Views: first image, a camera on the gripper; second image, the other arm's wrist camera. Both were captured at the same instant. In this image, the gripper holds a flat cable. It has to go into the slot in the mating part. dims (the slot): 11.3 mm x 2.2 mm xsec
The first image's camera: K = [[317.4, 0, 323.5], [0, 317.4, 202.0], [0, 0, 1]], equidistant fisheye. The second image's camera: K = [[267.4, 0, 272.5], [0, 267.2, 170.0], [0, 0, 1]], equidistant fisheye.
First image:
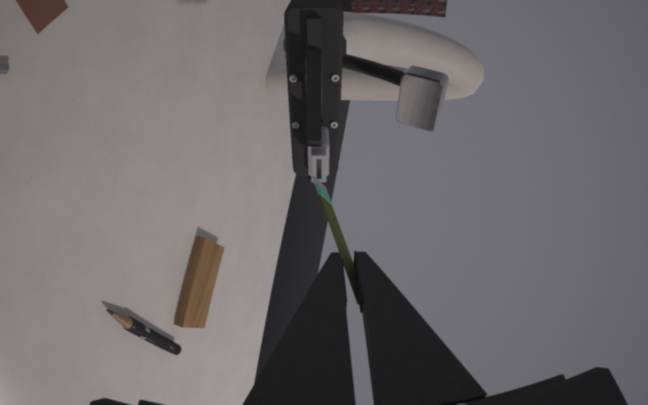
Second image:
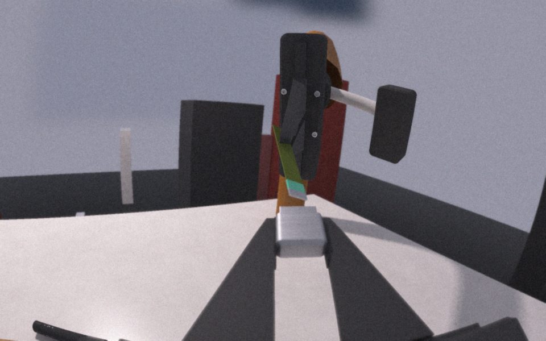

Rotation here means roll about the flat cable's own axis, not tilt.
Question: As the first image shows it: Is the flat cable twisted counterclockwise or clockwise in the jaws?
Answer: Counterclockwise

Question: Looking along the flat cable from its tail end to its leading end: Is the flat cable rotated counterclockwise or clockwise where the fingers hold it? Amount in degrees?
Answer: 30° counterclockwise

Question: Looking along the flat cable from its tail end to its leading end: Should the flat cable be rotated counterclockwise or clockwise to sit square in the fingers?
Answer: Clockwise
